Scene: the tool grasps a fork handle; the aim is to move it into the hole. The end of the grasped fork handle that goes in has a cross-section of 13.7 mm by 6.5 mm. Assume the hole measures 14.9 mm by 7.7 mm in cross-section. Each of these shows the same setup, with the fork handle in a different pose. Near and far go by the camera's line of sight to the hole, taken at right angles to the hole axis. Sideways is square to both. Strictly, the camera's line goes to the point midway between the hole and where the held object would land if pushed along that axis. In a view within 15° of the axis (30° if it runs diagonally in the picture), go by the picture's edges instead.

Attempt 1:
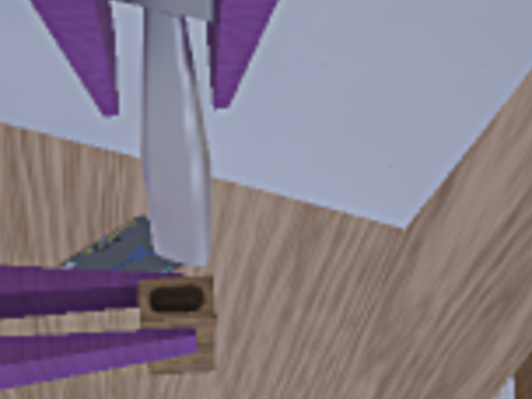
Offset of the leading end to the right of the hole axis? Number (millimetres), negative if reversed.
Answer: 2.2
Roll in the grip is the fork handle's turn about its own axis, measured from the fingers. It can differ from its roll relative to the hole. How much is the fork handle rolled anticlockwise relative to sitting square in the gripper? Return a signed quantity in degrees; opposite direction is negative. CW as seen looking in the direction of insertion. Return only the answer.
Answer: -21
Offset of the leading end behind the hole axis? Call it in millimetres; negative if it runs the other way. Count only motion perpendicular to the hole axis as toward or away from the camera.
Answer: -0.3
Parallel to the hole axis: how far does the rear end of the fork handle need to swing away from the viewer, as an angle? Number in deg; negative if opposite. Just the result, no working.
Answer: -1
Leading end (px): (183, 255)
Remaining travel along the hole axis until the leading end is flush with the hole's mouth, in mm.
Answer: Unclear at this size: probably 20 to 47 mm. A closer look would settle it.

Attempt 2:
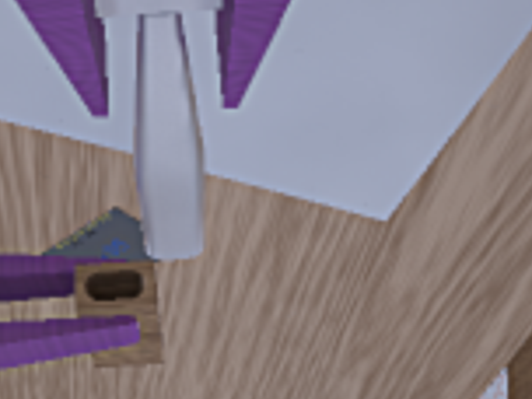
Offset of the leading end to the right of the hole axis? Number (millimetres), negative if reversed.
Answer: 15.3
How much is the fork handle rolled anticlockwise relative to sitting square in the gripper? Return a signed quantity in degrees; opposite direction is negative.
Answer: 0
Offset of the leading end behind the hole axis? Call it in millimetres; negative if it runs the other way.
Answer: 0.4
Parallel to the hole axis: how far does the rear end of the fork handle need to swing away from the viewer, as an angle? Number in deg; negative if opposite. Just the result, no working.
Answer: 0
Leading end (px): (175, 252)
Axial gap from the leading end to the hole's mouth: 14.1 mm

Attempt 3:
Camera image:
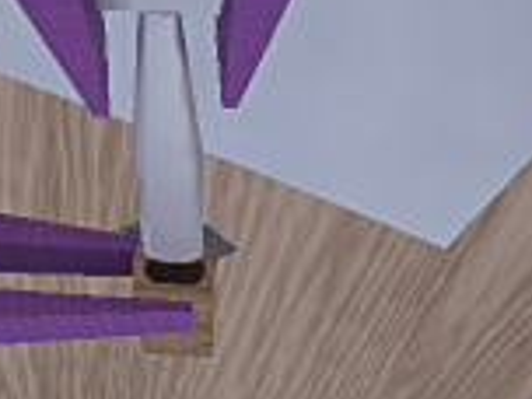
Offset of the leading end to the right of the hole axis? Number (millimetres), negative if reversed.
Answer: 0.0
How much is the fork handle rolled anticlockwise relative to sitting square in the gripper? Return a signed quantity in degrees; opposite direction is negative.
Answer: -7
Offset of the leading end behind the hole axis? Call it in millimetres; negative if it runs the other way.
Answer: -0.1
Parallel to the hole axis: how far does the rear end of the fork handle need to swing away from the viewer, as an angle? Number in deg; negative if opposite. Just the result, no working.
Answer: 0
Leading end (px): (173, 254)
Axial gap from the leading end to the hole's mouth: 9.5 mm

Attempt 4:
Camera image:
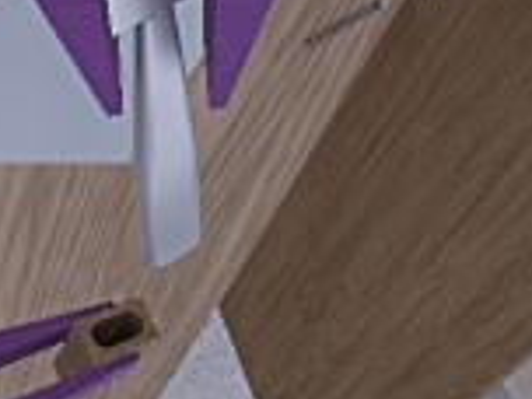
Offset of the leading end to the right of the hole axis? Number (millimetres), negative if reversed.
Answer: 5.6
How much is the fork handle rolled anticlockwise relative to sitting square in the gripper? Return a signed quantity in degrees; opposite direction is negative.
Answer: 29
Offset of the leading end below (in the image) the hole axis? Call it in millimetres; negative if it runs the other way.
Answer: -8.4
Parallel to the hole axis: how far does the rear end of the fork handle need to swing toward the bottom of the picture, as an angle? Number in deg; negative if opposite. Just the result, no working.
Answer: 3
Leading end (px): (172, 252)
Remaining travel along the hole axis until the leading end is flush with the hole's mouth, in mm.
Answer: Unclear at this size: probably 29 to 56 mm. A closer look would settle it.

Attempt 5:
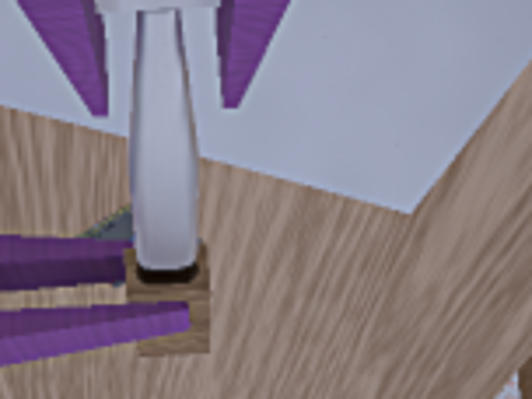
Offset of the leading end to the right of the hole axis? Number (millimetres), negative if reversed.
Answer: 0.1
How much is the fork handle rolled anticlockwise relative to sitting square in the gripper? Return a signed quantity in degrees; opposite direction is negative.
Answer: 0
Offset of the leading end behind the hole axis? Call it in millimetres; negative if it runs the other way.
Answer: 0.2
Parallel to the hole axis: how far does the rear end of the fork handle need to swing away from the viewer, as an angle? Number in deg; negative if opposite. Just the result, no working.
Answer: -2
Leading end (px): (166, 261)
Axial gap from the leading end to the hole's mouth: 4.2 mm

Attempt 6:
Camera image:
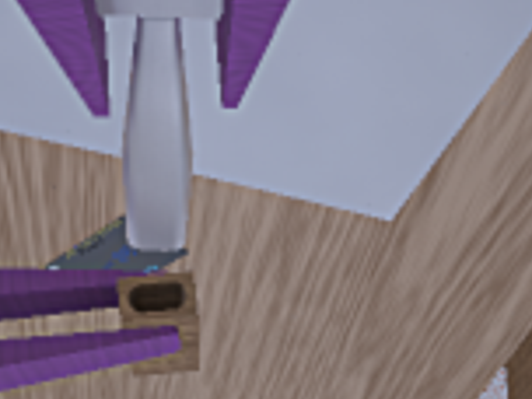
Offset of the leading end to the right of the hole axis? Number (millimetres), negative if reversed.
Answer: 1.3
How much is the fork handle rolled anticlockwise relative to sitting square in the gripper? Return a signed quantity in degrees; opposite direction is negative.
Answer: -6
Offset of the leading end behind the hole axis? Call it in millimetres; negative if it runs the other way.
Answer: 4.7
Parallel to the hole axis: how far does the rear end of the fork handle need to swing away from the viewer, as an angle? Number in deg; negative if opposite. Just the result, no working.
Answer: 2
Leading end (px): (156, 243)
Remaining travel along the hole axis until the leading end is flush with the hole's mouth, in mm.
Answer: Unclear at this size: probably 14 to 40 mm. A closer look would settle it.

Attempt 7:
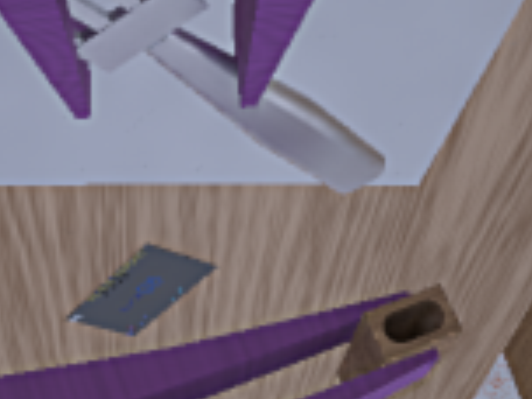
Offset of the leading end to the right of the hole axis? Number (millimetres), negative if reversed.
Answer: -23.4
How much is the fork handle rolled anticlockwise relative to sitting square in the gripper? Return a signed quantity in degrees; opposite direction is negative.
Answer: 18
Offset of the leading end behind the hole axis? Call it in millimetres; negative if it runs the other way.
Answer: 25.5
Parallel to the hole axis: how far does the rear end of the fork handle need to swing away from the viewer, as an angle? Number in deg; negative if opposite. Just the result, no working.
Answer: 24
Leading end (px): (364, 176)
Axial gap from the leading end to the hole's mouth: 6.0 mm

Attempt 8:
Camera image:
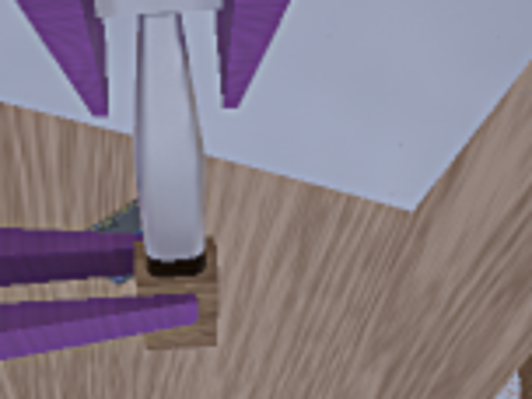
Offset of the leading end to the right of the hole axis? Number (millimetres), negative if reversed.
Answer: 0.0
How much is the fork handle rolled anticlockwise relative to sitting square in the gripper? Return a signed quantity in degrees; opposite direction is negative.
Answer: 0
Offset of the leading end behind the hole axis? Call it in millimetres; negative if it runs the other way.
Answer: 0.0
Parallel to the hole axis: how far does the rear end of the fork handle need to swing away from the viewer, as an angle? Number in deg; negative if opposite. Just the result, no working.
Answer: 0
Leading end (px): (175, 252)
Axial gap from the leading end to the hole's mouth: 6.1 mm
